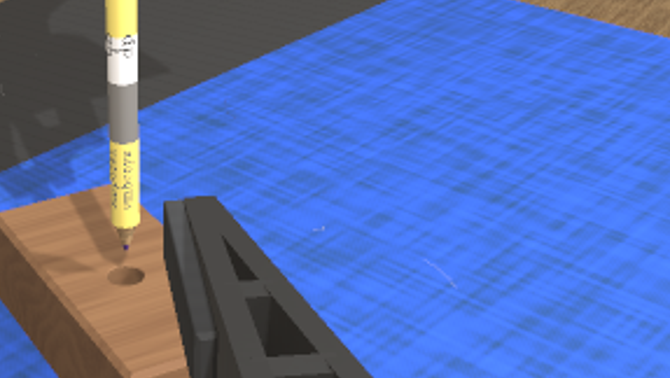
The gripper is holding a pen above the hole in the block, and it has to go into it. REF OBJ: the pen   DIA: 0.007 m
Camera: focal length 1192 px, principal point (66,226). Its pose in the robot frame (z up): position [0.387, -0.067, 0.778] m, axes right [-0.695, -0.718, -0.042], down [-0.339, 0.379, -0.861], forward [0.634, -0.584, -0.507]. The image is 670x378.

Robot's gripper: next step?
It's lined up and straight, so push it straight in.
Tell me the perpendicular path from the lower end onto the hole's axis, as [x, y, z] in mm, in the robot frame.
[0.6, -0.2, 0.0]
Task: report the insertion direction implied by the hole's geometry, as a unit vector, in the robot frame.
[0.00, 0.00, -1.00]
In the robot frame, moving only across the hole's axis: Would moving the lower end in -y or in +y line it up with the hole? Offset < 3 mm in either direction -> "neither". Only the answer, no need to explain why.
neither
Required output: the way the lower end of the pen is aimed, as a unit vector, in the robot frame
[0.00, 0.00, -1.00]
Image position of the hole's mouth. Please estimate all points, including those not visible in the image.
(125,275)
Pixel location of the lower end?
(126,250)
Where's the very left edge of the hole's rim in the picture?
(107,275)
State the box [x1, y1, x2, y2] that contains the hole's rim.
[107, 265, 143, 285]
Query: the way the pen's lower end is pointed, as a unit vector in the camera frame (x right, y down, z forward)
[0.04, 0.86, 0.51]
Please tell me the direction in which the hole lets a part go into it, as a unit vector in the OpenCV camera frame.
[0.04, 0.86, 0.51]
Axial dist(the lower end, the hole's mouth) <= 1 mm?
No
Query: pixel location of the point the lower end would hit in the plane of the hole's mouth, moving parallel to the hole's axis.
(126,276)
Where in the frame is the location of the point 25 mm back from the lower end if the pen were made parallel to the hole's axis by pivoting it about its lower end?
(124,162)
